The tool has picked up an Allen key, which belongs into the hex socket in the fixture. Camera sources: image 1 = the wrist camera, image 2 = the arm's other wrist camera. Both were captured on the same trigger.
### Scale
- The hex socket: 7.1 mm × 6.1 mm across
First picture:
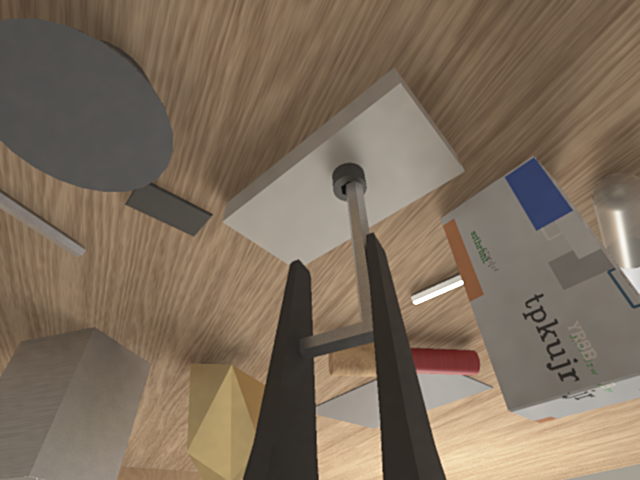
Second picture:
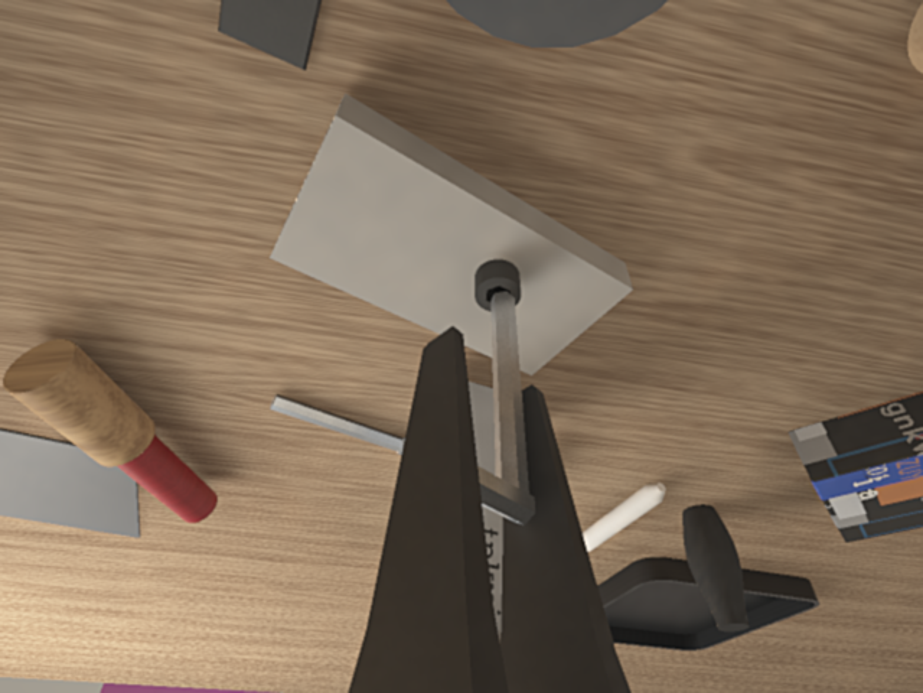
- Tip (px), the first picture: (353, 187)
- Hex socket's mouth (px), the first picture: (349, 188)
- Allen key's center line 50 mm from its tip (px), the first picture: (370, 309)
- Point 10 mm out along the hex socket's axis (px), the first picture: (352, 208)
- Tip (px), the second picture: (502, 299)
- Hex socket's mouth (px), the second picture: (498, 295)
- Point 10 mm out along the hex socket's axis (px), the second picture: (499, 323)
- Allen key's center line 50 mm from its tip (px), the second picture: (511, 474)
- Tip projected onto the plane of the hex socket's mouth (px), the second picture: (502, 298)
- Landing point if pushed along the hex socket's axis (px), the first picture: (353, 186)
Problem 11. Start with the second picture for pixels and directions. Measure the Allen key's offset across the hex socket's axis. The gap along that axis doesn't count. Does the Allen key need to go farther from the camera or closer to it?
Closer to the camera, by 1.1 mm.
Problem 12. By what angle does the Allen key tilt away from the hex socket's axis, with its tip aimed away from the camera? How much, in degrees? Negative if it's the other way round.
0
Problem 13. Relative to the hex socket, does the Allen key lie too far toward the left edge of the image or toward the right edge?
It lies too far toward the right edge.
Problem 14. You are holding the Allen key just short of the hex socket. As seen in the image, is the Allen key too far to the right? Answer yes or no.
Yes
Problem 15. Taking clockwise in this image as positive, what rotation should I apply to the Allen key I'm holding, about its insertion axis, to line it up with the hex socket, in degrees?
-13°
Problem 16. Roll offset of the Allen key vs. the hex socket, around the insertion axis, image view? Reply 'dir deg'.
cw 13
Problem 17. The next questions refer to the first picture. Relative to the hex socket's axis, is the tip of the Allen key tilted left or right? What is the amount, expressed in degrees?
0°
